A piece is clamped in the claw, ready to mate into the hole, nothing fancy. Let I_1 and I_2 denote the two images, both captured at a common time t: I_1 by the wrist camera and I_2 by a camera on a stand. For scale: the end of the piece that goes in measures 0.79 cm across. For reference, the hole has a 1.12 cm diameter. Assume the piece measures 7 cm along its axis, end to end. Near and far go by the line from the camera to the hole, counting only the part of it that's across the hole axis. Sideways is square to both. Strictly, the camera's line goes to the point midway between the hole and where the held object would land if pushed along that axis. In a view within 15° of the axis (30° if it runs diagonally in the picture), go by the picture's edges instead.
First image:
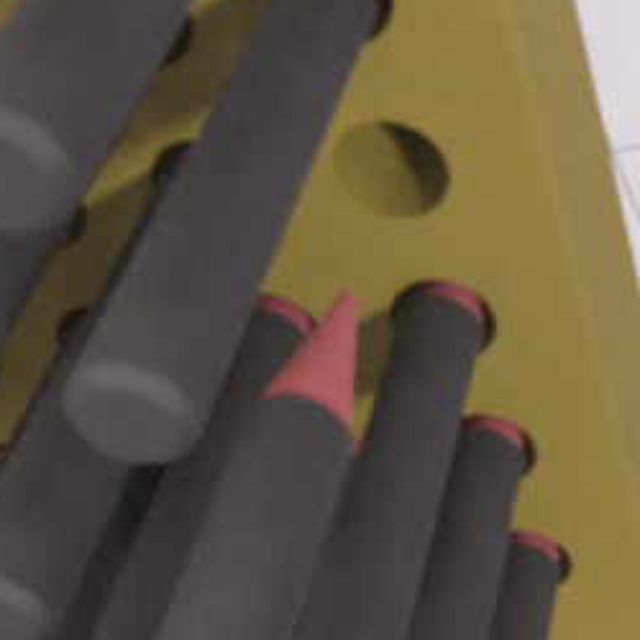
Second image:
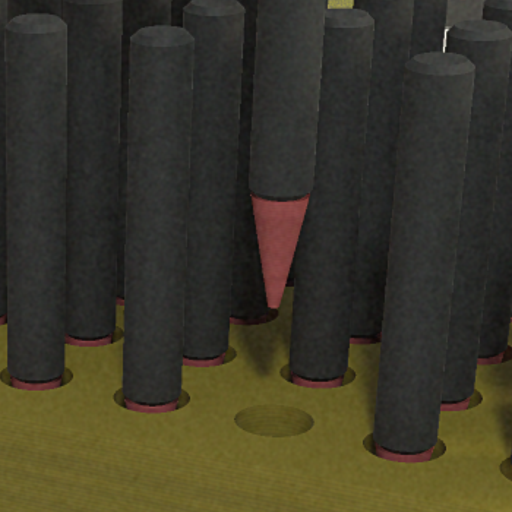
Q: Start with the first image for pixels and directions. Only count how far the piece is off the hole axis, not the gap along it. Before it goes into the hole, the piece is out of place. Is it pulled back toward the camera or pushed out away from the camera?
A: Pushed out
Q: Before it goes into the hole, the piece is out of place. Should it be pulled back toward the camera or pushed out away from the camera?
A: Pulled back
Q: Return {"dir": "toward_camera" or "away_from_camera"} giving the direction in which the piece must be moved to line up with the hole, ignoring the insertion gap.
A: {"dir": "toward_camera"}
